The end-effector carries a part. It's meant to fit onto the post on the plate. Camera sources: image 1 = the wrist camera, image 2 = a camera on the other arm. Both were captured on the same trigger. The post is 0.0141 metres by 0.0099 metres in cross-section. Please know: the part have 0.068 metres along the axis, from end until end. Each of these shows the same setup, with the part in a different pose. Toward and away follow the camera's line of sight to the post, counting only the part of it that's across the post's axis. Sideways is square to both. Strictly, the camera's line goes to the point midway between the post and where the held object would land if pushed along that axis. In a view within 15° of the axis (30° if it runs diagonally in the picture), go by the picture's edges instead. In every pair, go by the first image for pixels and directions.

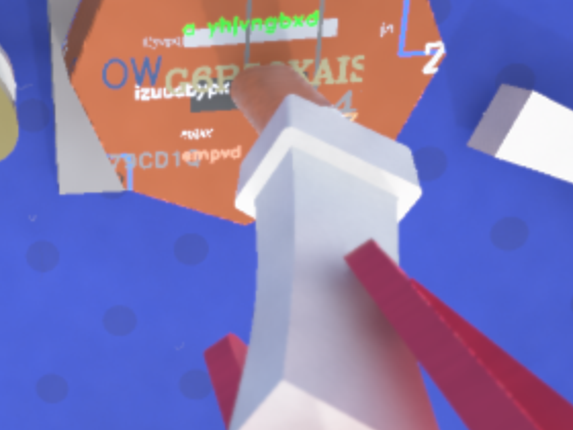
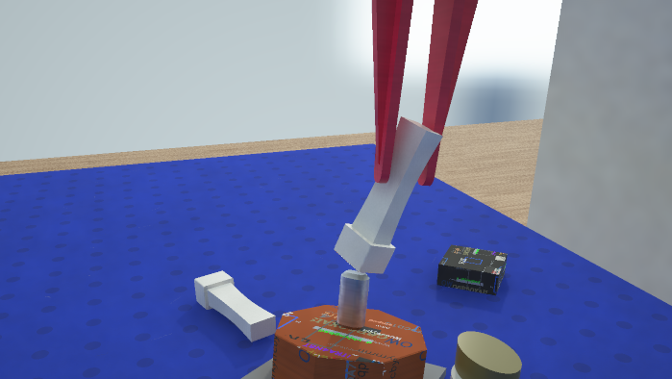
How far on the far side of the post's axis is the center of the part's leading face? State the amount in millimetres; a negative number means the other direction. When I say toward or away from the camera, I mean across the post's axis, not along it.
+2

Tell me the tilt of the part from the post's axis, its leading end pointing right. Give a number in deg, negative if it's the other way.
+15

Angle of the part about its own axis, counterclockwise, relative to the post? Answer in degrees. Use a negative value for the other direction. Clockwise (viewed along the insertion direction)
-26

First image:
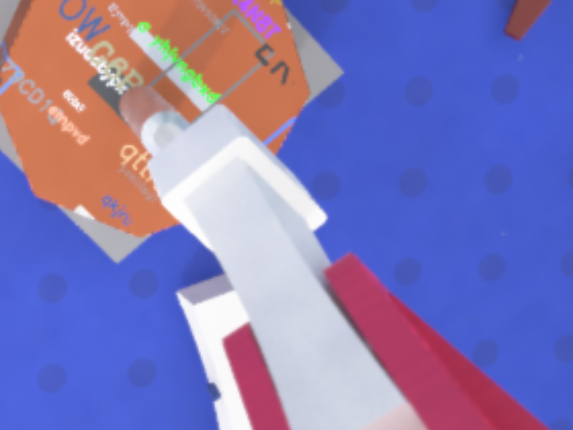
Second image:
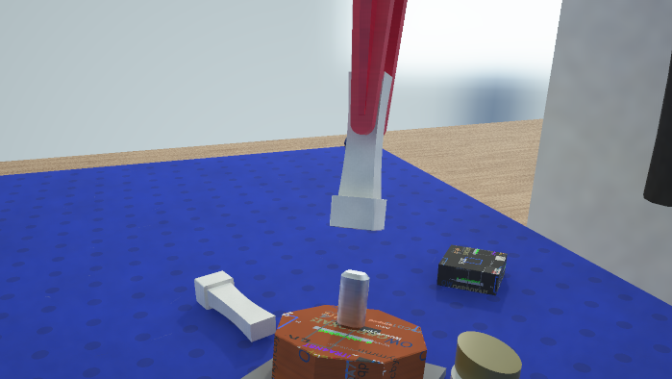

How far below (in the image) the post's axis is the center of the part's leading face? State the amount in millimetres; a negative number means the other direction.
-2

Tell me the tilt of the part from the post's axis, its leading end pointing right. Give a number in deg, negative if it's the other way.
+2

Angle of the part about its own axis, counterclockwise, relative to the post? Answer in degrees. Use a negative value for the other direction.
+1

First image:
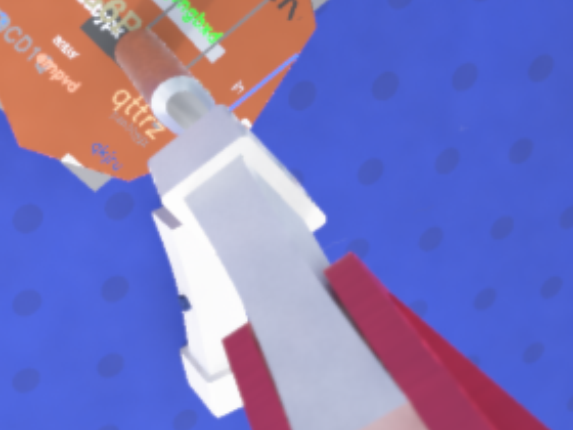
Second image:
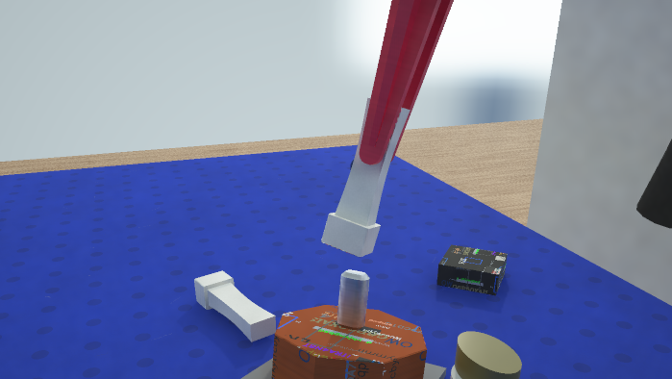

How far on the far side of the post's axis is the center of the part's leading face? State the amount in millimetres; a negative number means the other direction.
+7

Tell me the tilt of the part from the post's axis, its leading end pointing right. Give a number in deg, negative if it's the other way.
+3

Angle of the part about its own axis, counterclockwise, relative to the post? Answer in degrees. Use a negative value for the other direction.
0

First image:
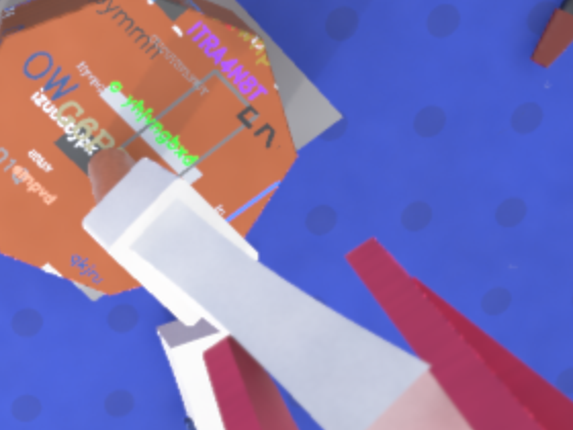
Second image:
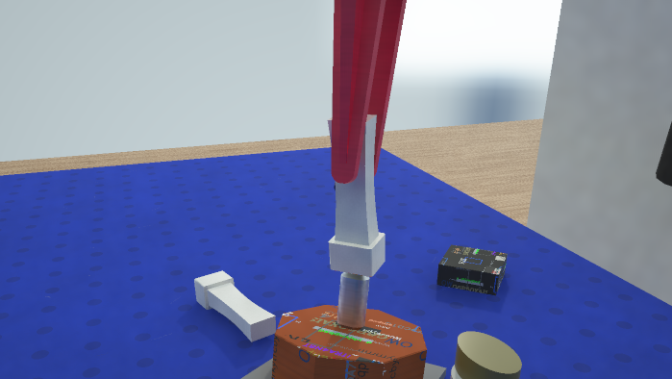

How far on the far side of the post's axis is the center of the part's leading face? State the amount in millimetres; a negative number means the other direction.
-4

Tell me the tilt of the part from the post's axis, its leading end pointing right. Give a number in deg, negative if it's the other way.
-15

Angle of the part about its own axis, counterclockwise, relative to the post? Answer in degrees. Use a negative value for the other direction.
0
